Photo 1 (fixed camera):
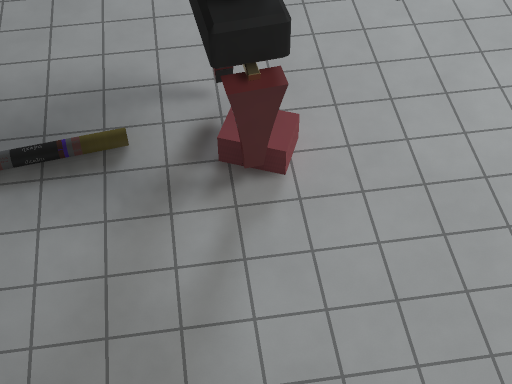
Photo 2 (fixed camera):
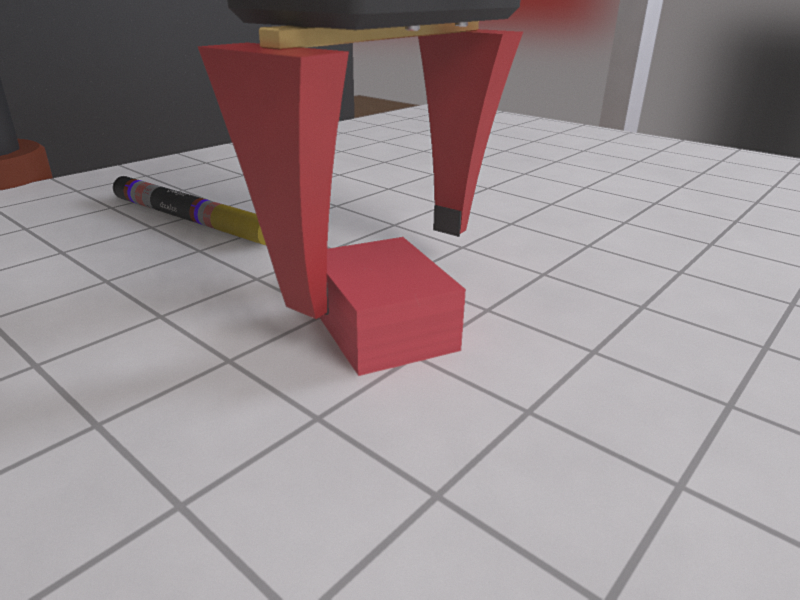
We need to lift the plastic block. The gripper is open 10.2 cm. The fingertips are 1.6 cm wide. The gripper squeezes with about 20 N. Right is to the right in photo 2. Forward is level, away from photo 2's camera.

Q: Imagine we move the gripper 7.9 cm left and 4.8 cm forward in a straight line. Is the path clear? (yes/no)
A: yes
